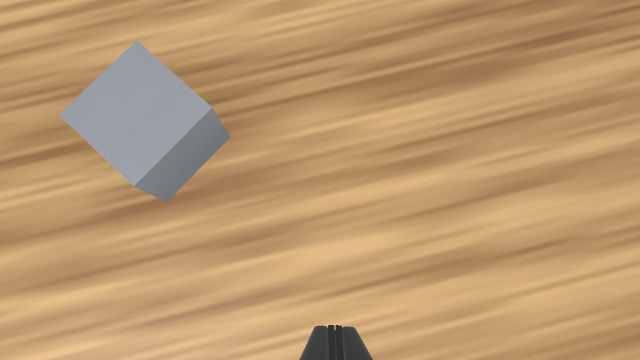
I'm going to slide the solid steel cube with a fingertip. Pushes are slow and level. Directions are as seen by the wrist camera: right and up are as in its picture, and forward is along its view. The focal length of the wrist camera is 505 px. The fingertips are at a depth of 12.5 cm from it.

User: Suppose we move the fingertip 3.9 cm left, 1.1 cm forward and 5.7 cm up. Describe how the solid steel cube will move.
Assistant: It slides, and turns counterclockwise by about 25° (seen from above).
